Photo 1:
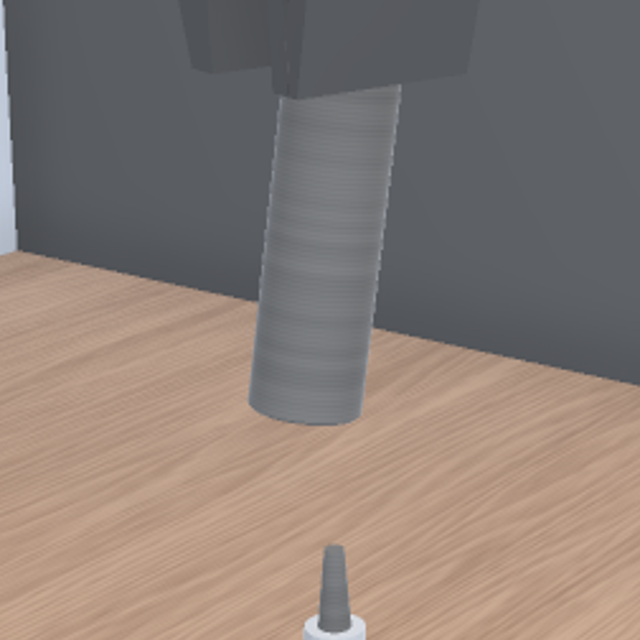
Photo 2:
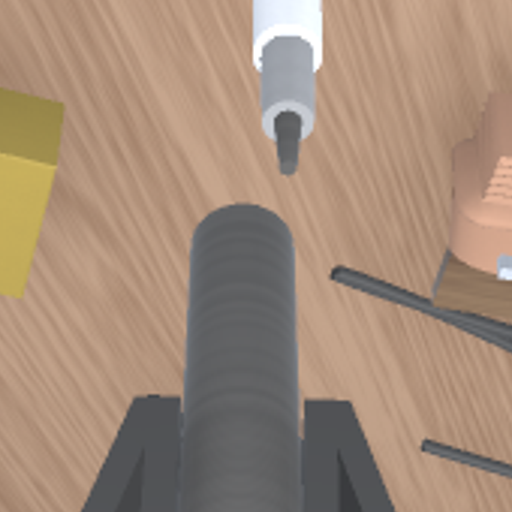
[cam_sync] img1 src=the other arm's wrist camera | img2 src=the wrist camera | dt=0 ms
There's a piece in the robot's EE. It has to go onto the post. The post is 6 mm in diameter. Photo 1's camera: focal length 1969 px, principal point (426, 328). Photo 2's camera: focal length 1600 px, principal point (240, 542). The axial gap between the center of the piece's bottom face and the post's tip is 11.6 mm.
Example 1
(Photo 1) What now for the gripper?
Swing the piece's rear end 7° to the left and 4° nearer to the camera, pivoting on its leading end. Move the piece 2.5 mm to the right and 3.7 mm nearer to the camera. Then push it straight on.
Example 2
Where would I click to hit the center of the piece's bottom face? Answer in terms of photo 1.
(304, 409)
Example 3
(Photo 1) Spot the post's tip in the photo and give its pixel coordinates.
(334, 548)
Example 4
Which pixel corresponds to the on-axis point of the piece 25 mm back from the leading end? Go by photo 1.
(336, 126)
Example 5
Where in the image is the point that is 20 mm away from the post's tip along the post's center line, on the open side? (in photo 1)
(332, 330)
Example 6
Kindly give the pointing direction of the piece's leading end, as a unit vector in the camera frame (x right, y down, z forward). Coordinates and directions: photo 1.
[-0.12, 0.97, 0.23]
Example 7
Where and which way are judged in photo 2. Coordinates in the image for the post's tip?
(288, 168)
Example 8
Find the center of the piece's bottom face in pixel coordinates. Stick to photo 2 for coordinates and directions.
(242, 246)
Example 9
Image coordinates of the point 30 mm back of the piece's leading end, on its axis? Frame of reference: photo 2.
(240, 450)
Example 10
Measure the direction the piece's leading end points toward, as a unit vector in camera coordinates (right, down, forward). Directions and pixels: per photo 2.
[0.01, -0.70, 0.71]
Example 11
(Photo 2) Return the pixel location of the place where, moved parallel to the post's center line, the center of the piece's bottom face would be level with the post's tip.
(244, 168)
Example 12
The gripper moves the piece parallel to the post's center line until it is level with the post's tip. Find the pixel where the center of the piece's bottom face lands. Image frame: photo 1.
(305, 532)
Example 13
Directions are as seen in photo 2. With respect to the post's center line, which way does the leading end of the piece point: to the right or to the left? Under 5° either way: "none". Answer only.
none
